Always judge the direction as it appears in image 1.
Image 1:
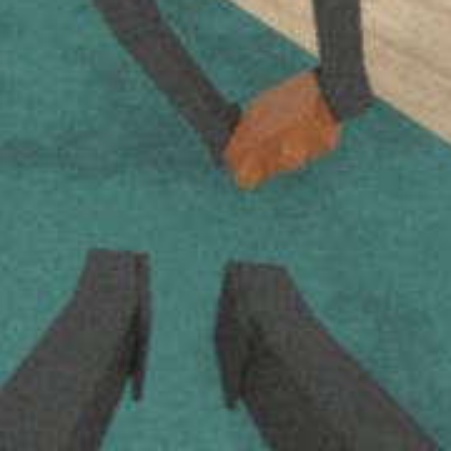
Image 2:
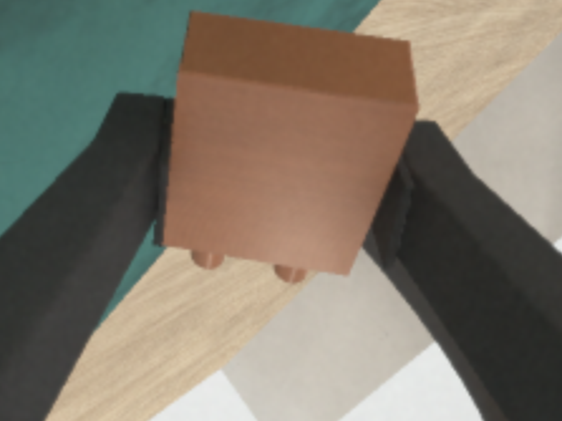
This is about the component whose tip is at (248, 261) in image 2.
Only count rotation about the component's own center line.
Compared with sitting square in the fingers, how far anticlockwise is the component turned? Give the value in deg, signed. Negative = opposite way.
4

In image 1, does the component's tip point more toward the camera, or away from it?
Toward

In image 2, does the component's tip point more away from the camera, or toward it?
Away
